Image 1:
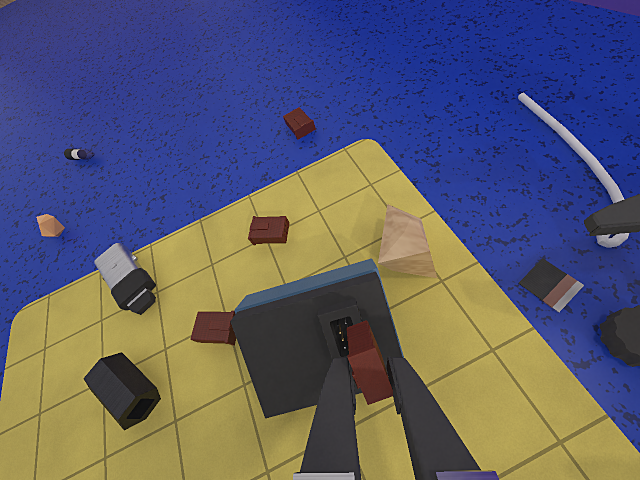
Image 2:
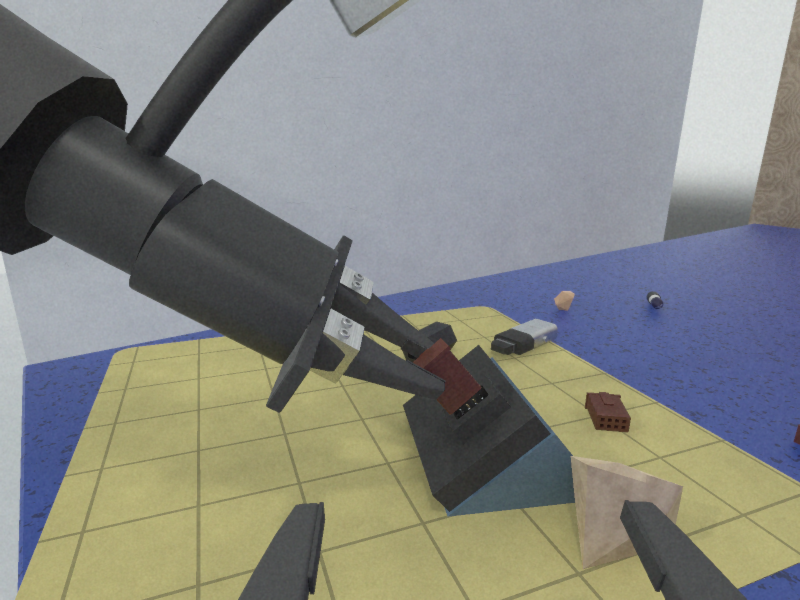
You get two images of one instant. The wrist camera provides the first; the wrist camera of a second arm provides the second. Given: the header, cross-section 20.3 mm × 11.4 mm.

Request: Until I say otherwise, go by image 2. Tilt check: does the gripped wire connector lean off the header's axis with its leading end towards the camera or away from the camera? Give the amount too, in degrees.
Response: 0 degrees
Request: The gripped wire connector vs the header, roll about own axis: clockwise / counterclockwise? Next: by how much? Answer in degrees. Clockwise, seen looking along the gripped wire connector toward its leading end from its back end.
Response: Counterclockwise, 5 degrees
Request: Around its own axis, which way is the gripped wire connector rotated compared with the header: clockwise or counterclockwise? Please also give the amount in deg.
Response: Counterclockwise, 5 degrees
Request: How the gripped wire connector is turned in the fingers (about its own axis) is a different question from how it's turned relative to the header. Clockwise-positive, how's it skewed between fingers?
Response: -23°
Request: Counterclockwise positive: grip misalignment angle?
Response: +23°
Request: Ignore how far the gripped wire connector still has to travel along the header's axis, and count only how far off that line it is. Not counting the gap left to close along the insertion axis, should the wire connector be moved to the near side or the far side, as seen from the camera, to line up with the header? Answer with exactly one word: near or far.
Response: far
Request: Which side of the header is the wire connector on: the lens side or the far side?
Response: the lens side
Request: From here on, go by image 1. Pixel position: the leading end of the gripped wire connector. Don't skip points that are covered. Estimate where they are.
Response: [364, 342]
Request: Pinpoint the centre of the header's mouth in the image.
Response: [345, 336]
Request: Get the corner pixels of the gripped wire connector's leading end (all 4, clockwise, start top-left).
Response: [345, 327], [367, 319], [382, 356], [361, 364]
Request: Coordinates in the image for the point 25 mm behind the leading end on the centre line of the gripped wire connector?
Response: [370, 371]
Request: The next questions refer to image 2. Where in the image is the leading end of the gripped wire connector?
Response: [462, 397]
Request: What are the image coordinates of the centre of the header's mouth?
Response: [469, 402]
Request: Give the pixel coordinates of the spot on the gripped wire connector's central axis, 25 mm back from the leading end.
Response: [431, 361]
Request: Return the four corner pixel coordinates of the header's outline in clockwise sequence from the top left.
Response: [450, 408], [481, 384], [489, 395], [456, 420]
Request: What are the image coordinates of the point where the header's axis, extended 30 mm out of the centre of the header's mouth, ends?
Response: [434, 361]
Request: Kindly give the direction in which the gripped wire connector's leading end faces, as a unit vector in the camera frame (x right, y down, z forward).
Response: [0.61, 0.72, 0.33]
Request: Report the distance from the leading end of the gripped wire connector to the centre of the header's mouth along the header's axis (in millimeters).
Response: 10.4 mm
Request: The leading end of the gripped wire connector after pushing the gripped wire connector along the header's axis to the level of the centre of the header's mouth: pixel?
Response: [474, 411]
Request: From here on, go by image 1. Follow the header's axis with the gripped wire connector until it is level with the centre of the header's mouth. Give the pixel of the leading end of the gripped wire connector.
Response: [362, 332]
